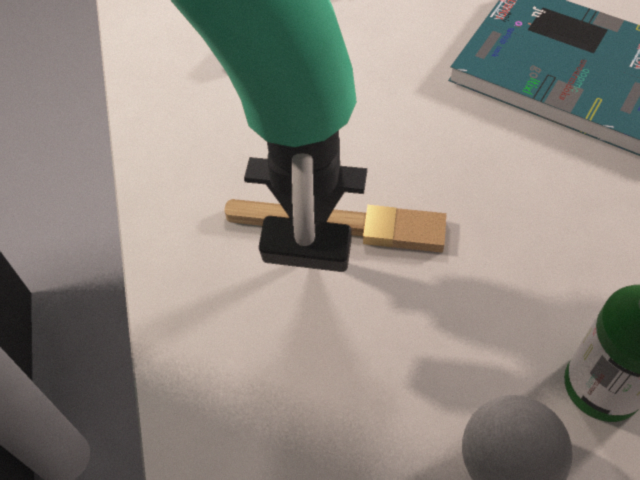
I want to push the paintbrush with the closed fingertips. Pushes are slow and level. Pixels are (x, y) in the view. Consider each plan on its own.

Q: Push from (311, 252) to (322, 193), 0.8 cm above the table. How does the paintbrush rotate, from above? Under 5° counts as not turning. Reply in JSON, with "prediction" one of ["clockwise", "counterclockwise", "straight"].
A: {"prediction": "clockwise"}

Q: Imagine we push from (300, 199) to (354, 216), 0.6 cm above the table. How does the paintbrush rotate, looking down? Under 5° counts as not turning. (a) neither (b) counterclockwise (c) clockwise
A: a

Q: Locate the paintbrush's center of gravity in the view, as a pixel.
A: (350, 222)
